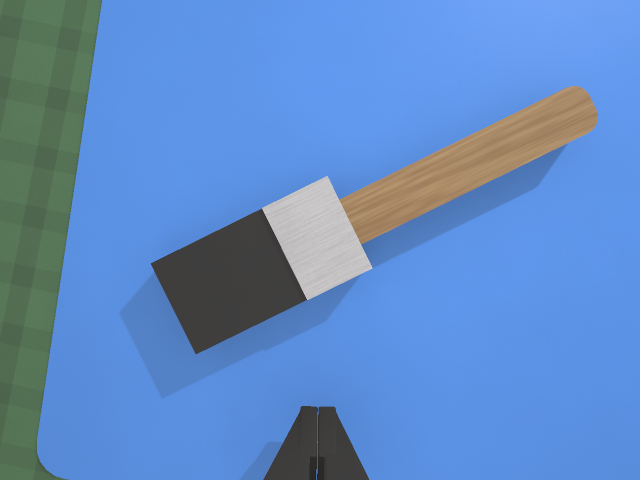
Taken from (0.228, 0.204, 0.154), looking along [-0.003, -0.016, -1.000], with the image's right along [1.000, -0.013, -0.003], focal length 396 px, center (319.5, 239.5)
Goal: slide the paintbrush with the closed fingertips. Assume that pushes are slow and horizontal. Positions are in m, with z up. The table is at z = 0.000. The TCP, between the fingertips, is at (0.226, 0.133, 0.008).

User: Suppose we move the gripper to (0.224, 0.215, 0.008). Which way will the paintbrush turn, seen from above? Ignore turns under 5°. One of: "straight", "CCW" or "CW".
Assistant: CW

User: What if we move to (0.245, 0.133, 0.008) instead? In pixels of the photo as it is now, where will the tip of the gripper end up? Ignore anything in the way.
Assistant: (368, 423)
